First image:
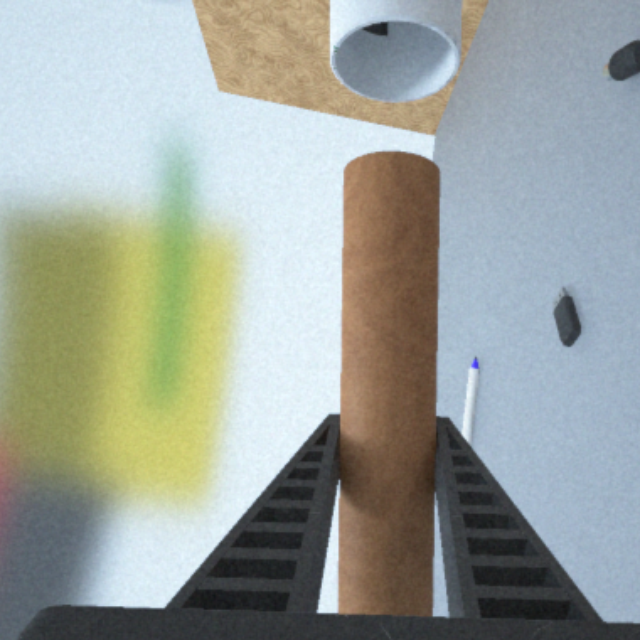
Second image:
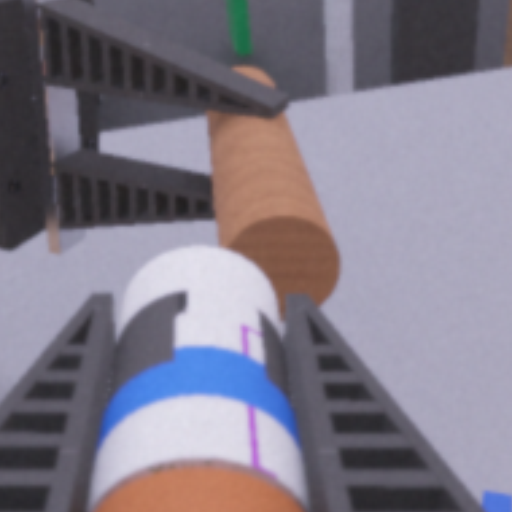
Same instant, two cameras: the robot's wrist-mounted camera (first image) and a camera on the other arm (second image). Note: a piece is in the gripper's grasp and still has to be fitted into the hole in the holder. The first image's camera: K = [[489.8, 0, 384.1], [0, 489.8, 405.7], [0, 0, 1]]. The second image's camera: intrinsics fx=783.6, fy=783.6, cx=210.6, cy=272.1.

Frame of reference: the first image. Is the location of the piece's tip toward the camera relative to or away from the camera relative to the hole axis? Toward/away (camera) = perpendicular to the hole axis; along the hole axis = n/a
Away
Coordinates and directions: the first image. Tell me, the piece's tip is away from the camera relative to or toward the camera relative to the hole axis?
Away
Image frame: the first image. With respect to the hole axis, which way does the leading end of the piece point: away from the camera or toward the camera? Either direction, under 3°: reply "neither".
neither
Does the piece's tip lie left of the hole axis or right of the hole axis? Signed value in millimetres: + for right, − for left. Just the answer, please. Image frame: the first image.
-0.5
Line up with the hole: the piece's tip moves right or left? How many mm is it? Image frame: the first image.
Right, 0.5 mm
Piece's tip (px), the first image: (391, 175)
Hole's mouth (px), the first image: (395, 65)
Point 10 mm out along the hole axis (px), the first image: (394, 110)
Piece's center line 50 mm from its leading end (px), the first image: (388, 365)
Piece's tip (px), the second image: (281, 270)
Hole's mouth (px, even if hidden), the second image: (199, 314)
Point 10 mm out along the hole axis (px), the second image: (200, 289)
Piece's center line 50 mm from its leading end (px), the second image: (260, 181)
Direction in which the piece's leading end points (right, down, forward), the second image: [0.03, 0.48, -0.88]
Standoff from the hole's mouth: 17.2 mm
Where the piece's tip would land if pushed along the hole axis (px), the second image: (289, 313)
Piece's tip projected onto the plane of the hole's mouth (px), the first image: (392, 108)
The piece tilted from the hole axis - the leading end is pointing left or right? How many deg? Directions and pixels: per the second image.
Right, 1°
